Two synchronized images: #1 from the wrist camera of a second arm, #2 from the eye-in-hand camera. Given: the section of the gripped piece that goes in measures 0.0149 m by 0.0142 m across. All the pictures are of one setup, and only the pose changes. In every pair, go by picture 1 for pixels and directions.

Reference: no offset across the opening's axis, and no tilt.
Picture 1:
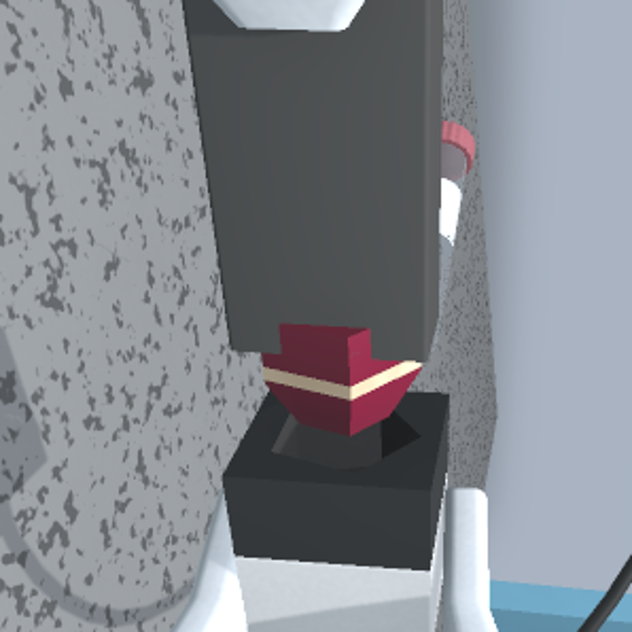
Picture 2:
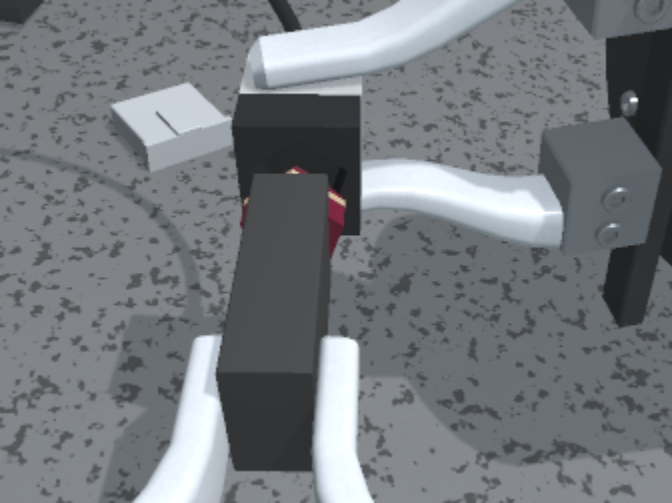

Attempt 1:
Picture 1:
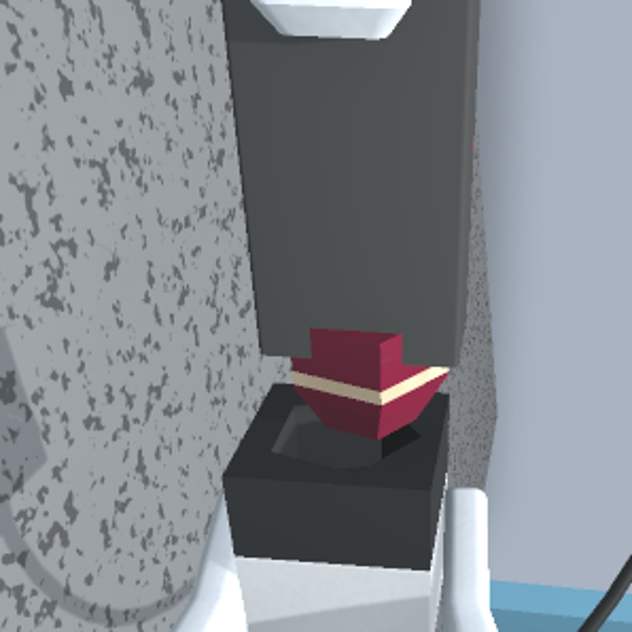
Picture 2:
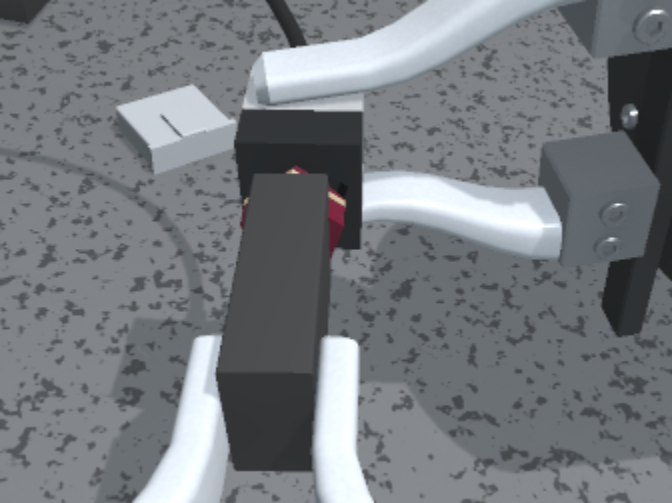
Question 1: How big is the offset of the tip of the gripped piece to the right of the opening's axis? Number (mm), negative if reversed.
+2.6

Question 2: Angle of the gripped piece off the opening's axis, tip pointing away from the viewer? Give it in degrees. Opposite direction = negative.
+1

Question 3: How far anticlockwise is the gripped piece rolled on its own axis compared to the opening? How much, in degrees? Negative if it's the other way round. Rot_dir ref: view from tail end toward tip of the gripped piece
0

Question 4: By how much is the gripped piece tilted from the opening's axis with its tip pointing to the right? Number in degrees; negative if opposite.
0

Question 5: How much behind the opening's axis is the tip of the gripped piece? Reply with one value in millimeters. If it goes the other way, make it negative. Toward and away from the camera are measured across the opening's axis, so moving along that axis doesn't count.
-0.5
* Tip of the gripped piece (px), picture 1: [369, 416]
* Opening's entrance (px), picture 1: [344, 431]

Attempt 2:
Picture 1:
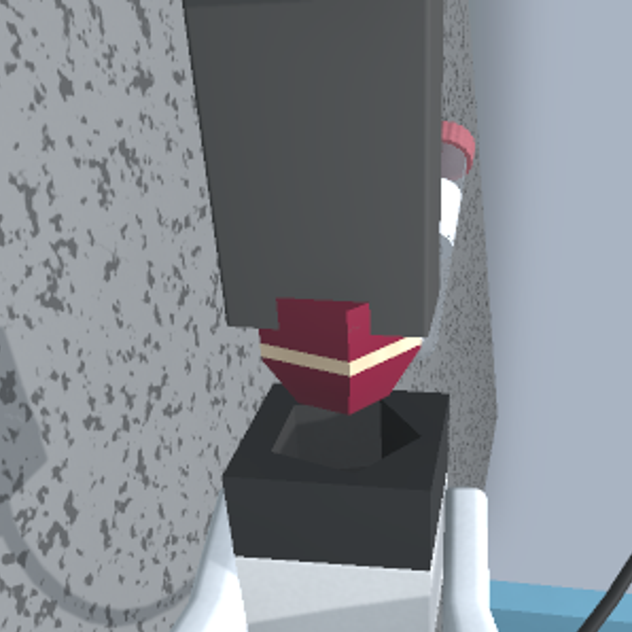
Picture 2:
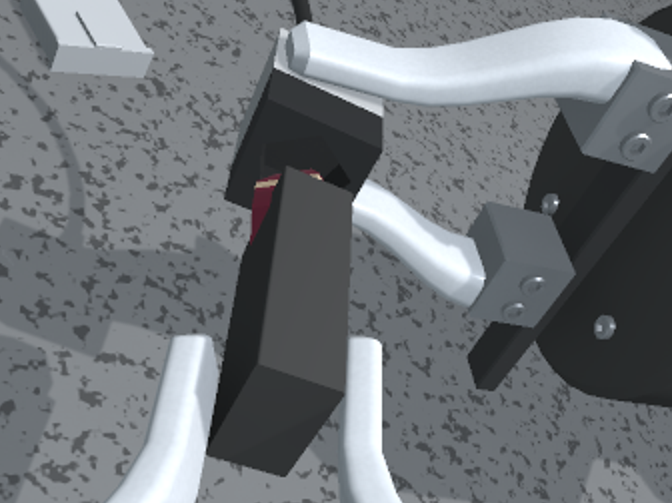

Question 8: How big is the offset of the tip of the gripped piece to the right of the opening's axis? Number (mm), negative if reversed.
0.0

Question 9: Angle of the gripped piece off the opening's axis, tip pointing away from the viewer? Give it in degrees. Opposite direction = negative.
0

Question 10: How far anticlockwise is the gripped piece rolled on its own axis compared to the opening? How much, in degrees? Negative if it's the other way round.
0

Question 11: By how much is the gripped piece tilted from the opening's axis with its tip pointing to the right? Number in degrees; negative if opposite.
0

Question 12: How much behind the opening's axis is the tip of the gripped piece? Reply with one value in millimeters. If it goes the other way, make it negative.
-0.1
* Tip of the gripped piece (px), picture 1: [342, 392]
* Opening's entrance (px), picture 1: [344, 431]

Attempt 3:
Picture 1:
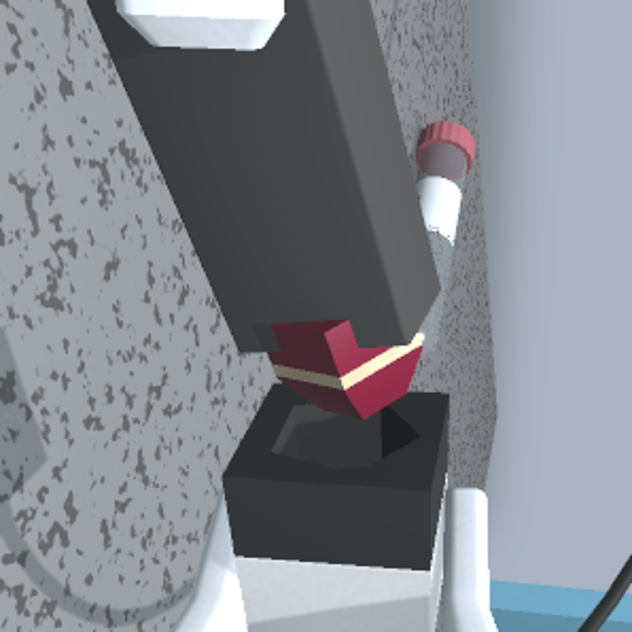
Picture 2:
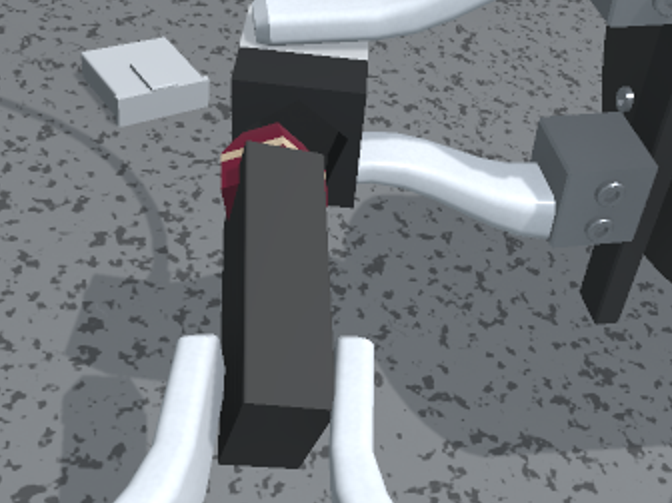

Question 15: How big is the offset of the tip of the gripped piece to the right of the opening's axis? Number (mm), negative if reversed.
+2.3

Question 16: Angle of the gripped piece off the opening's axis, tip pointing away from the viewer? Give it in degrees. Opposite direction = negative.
+3

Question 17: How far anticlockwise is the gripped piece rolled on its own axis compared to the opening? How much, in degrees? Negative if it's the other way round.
-12

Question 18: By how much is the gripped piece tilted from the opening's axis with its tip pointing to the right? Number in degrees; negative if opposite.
+14

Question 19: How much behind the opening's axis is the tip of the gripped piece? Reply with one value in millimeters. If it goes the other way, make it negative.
+3.2
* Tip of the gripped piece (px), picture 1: [365, 394]
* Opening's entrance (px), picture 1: [344, 431]

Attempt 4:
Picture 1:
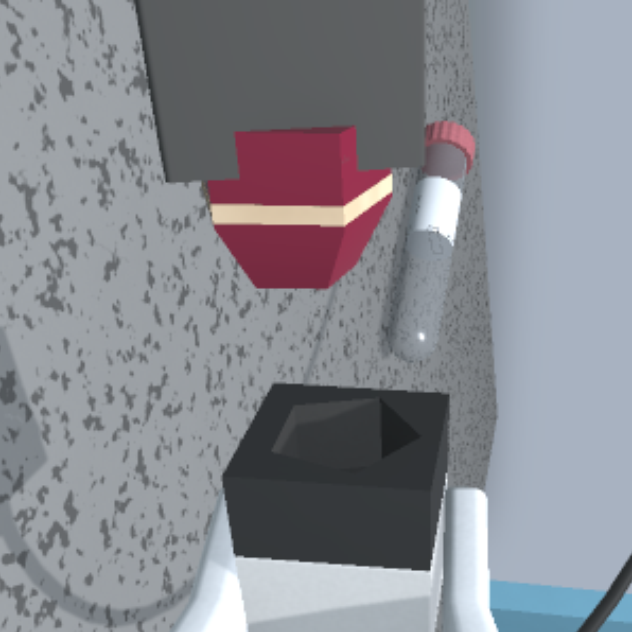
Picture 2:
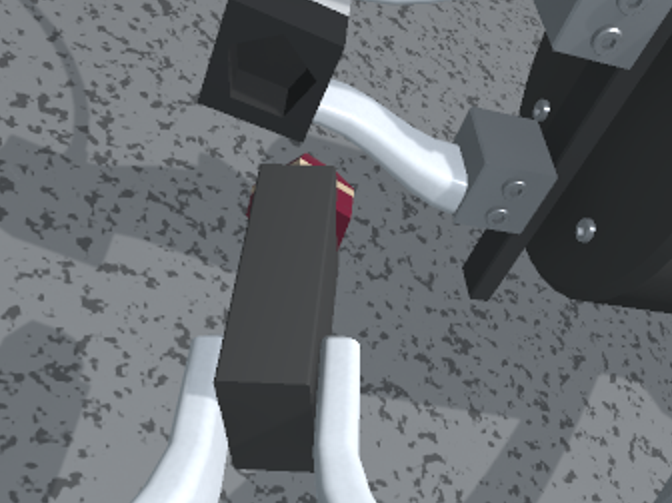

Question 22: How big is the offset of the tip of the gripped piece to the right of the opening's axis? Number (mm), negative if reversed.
-3.1

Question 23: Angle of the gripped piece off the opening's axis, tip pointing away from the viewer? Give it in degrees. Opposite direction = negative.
0

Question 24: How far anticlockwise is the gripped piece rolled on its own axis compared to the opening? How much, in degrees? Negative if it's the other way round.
+23

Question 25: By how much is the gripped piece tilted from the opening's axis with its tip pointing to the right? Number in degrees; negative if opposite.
0

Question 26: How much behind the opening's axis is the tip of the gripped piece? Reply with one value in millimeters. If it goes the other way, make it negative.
-8.8
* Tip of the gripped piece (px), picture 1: [298, 270]
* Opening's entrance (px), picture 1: [344, 431]

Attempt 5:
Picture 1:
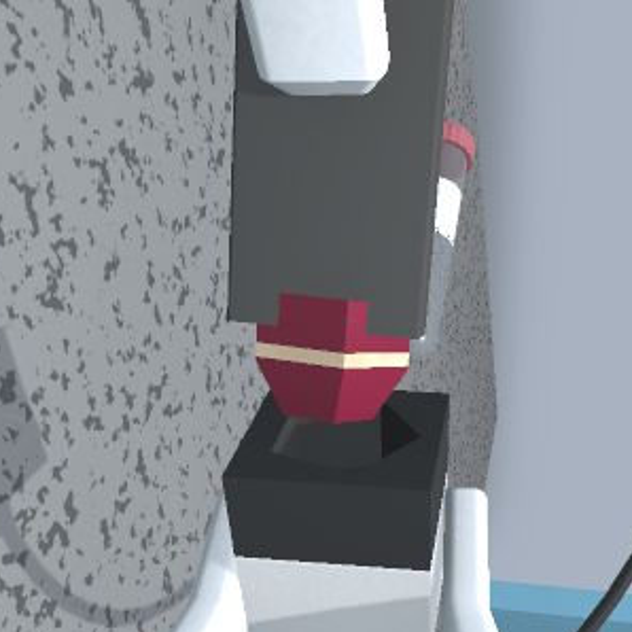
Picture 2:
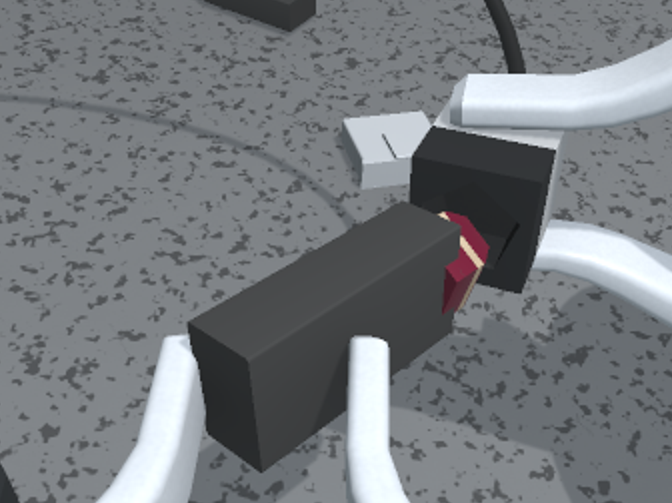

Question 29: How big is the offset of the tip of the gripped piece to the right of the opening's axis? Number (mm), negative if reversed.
-1.7

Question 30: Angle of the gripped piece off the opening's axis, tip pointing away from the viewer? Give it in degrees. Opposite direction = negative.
-20

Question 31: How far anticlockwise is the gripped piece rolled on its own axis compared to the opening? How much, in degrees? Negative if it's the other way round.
+3

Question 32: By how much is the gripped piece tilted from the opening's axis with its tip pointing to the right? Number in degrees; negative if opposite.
-7

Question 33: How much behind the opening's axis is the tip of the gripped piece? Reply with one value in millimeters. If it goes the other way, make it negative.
+0.4
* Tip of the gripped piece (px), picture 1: [326, 414]
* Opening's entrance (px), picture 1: [344, 431]
